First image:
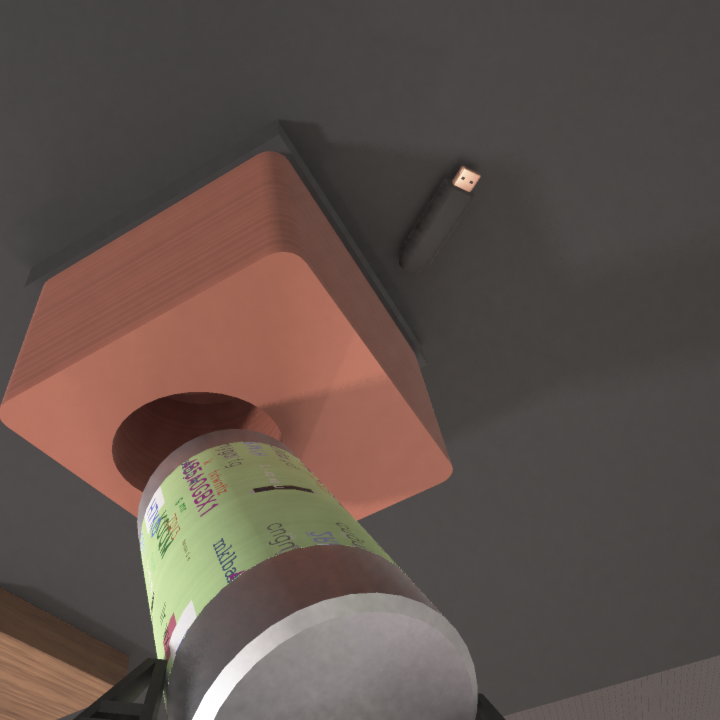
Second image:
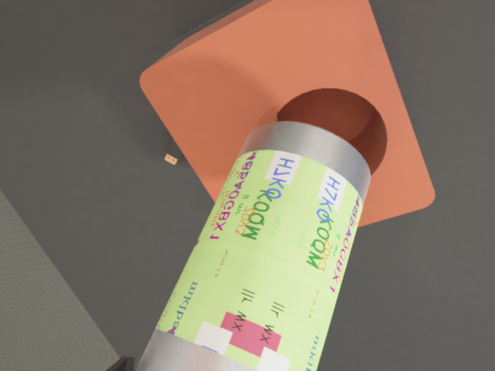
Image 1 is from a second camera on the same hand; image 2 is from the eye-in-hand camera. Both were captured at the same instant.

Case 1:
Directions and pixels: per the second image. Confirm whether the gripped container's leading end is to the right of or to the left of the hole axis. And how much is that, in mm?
Left, 7.7 mm

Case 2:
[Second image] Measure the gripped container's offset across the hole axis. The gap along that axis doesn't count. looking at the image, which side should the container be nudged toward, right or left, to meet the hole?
right

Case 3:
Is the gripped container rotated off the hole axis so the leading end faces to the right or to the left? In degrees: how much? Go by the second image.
Right, 16°

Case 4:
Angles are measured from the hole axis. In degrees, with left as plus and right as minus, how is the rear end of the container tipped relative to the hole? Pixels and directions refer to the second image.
+16°

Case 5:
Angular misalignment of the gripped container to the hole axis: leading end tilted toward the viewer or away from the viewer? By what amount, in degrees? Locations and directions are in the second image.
Toward, 28°

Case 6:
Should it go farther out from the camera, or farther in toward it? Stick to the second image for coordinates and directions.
Farther out from the camera, 3.6 mm.

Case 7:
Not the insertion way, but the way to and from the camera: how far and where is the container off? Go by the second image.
3.6 mm too close to the camera

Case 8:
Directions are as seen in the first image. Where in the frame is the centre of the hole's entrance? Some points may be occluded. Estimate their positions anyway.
[200, 452]

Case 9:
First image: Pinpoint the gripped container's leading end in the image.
[227, 510]

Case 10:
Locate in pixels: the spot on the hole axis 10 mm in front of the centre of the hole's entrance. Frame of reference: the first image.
[199, 478]

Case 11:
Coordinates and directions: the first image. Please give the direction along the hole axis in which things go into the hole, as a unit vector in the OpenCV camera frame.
[-0.15, -0.65, 0.75]

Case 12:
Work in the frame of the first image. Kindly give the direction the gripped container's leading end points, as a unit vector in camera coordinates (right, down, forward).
[-0.37, -0.18, 0.91]

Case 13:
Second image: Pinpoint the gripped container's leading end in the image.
[306, 160]

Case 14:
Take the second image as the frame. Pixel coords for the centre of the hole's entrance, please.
[326, 144]

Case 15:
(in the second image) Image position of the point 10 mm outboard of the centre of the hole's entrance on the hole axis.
[326, 155]

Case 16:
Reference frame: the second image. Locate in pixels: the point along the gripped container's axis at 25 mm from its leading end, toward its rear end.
[286, 214]

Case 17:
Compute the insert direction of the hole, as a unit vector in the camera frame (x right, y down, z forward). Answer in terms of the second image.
[0.15, -0.52, 0.84]

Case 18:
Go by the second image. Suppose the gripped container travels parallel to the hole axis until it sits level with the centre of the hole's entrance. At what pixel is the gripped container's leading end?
[308, 137]

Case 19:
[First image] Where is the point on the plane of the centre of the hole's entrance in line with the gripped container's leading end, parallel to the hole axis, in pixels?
[227, 456]

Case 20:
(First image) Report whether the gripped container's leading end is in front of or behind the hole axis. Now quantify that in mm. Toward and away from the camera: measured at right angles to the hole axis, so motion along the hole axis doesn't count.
Behind, 1.7 mm

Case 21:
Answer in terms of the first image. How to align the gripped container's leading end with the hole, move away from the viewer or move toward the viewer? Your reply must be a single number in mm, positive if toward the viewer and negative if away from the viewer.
1.7
